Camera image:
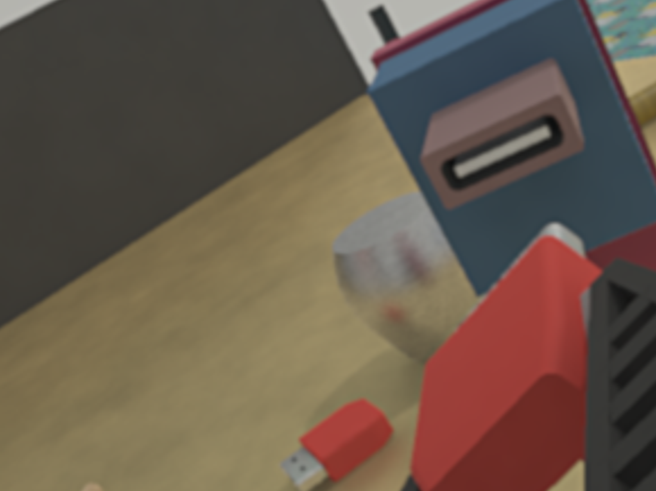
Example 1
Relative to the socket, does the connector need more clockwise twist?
Yes.

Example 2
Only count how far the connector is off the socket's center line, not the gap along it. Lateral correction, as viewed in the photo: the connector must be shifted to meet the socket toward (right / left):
Left

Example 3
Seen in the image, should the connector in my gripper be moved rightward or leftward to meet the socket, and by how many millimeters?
Leftward, 2 mm

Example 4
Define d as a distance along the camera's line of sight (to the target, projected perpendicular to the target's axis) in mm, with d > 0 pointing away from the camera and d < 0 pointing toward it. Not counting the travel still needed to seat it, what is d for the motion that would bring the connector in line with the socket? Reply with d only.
-4

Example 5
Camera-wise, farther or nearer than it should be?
Farther
